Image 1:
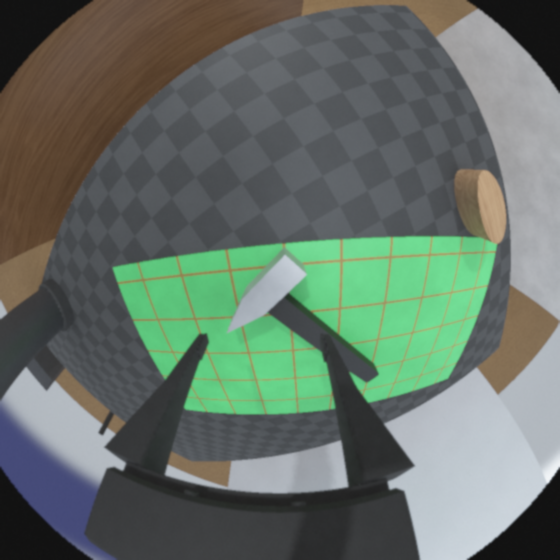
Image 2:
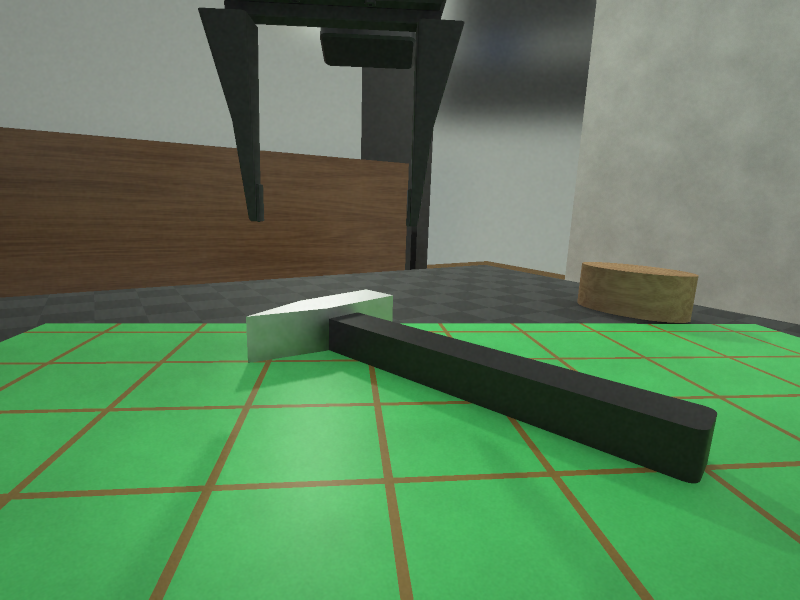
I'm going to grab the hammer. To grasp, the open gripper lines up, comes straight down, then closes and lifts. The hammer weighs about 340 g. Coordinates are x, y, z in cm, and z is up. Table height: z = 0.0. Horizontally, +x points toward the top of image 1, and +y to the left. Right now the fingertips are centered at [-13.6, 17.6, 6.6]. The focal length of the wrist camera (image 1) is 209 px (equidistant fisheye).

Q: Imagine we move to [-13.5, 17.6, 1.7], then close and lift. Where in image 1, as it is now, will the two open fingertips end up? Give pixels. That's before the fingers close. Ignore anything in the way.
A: [224, 300] and [310, 300]

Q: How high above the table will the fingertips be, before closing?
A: 1.7 cm

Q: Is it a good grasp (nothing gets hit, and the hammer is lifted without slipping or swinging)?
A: Yes

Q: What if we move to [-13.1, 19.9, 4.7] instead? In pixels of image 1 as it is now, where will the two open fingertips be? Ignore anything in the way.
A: [187, 314] and [285, 315]

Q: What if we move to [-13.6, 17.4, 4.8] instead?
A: [218, 322] and [319, 322]

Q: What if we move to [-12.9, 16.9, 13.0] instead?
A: [183, 412] and [356, 415]

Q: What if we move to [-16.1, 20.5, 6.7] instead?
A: [180, 359] and [276, 364]

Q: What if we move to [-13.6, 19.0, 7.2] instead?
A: [187, 340] and [299, 343]

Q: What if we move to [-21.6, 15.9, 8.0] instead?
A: [243, 415] and [329, 414]

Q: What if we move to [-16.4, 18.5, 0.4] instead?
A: [222, 318] and [297, 319]

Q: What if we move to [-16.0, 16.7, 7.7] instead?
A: [222, 373] and [330, 372]
